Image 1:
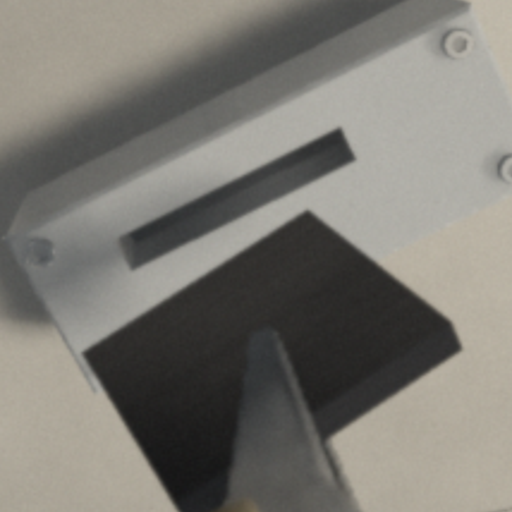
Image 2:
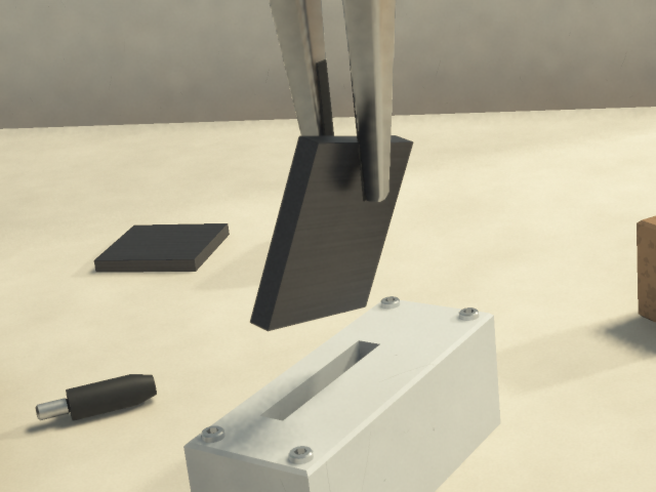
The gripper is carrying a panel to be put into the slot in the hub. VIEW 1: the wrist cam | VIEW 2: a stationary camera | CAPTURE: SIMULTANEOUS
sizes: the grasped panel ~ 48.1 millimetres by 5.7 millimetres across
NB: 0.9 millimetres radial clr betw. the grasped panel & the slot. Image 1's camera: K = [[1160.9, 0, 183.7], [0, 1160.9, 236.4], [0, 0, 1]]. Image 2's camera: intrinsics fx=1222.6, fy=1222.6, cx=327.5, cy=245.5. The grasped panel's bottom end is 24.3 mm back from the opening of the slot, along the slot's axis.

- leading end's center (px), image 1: [201, 291]
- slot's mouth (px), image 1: [233, 200]
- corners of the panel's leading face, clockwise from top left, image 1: [80, 352], [307, 208], [318, 232], [95, 375]
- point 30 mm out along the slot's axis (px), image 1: [241, 245]
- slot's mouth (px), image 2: [323, 378]
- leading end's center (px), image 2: [311, 314]
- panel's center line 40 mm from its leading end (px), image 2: [351, 168]
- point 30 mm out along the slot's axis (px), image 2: [311, 277]
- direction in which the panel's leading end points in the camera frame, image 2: [-0.26, 0.93, 0.24]
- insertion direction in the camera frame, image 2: [0.10, 0.94, 0.33]
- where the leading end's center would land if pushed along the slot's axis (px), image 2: [320, 398]
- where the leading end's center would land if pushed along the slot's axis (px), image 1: [200, 250]
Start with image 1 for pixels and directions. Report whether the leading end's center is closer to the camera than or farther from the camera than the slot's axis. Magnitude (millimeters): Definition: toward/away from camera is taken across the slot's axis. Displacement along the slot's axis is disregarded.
farther, 9.7 mm
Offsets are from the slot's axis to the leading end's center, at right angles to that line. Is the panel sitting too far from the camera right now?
Yes
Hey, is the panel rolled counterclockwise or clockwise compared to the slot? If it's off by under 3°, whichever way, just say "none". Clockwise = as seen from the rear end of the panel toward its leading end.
none
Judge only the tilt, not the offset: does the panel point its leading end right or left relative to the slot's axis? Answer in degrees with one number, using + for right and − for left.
-20
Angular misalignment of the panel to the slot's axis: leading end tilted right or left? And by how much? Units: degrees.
left, 20°
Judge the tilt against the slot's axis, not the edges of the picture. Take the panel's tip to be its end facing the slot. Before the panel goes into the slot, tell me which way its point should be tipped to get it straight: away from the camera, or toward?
Away
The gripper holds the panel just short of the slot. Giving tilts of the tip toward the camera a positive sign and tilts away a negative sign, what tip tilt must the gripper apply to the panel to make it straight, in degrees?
-9°
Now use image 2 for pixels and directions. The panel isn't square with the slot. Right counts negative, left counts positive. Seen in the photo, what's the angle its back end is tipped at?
-21°
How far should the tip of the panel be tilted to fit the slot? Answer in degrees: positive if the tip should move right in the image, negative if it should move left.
+21°
